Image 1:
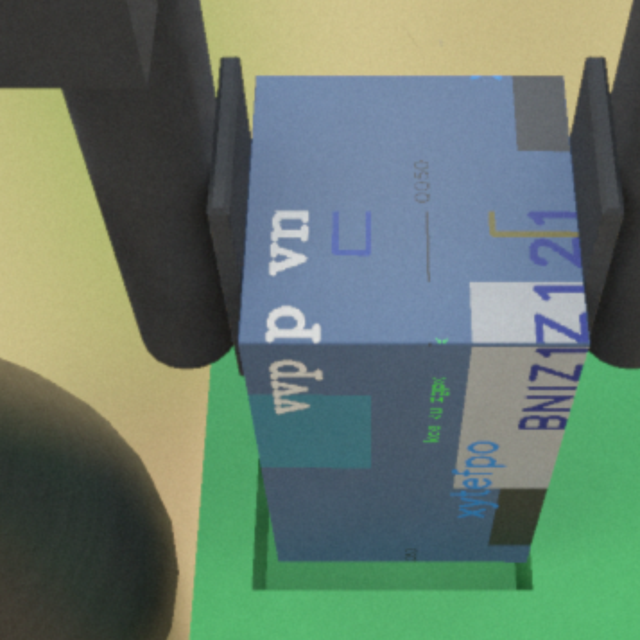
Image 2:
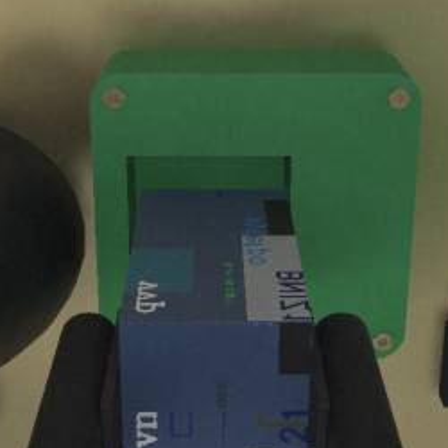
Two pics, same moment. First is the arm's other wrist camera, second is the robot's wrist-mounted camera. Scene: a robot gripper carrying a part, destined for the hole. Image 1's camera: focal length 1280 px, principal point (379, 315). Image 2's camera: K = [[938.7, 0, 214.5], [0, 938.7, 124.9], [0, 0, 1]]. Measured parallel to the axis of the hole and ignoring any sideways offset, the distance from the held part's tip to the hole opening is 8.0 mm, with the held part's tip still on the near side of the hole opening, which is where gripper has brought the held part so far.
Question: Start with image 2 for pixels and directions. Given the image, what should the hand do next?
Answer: It's lined up and straight, so slide it straight in.
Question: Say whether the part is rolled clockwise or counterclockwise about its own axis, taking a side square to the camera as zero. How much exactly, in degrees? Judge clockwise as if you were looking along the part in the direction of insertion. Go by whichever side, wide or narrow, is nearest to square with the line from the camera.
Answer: 0°
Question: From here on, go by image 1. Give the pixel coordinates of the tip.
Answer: (401, 449)
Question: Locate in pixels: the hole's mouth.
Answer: (391, 461)
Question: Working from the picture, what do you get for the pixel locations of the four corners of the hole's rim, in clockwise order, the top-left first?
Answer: (264, 345), (517, 345), (533, 590), (251, 590)
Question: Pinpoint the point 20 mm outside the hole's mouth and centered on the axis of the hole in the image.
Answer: (392, 395)
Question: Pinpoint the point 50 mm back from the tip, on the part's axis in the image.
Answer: (410, 237)
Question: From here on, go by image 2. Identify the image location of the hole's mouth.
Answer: (209, 231)
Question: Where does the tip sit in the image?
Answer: (214, 254)
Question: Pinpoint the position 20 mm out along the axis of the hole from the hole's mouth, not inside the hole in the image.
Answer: (208, 271)
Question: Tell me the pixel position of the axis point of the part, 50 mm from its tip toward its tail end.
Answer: (215, 383)
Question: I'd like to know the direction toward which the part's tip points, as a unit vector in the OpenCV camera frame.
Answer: [0.00, -0.32, 0.95]
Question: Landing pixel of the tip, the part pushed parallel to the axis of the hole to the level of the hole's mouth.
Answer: (214, 238)
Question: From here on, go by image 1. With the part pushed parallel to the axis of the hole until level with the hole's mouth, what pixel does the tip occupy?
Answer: (400, 473)
